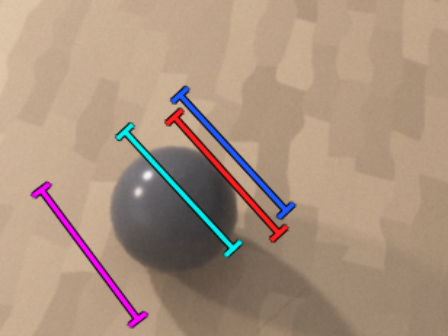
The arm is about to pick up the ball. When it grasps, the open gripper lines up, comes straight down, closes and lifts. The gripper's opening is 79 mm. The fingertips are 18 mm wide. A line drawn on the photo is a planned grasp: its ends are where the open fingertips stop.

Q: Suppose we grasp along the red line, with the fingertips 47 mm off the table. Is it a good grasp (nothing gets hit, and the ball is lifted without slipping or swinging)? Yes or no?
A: No
